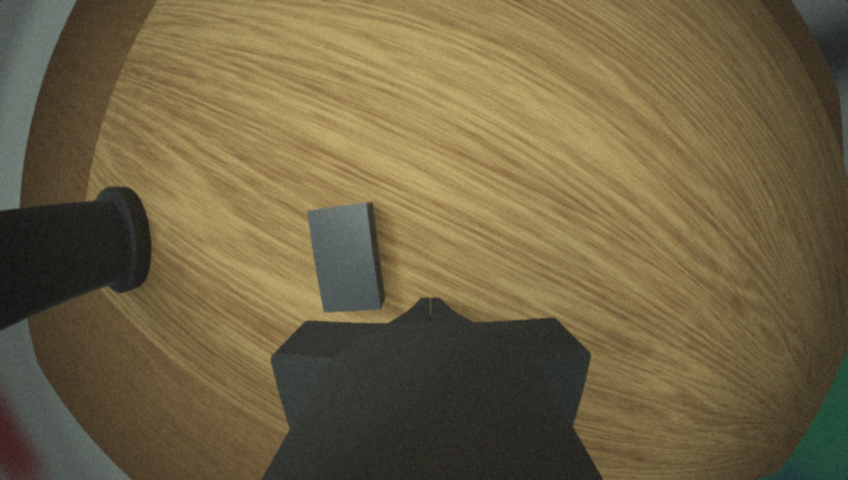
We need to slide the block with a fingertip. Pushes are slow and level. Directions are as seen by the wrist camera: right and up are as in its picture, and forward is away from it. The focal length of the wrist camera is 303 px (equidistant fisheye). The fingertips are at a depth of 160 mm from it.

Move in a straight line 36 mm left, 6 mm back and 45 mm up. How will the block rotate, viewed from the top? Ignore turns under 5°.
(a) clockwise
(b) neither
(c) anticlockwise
c

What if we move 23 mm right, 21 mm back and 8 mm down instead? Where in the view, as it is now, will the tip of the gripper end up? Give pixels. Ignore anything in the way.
(478, 338)

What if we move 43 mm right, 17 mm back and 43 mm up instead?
(518, 231)
